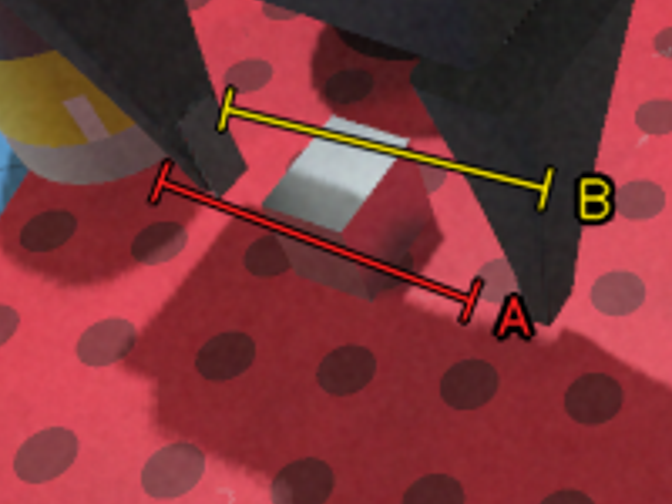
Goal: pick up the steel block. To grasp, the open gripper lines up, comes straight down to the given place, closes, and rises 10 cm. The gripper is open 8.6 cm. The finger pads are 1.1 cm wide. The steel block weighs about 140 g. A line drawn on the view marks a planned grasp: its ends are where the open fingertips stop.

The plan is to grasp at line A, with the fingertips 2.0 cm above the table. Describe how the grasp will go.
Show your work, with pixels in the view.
Open fingertips: (160, 182) and (471, 300)
Way in: clear.
The fingers overlap it by 0.8 cm from their tips.
Width at the pads: 2.0 cm
Once gripped, the pads press on it head-on.
Weight: about 140 g
Center of mass: (352, 209), 1.3 cm horizontally from the middle of where it's gripped
The pads can hold that.
Answer: It's held firmly, and lifts cleanly.
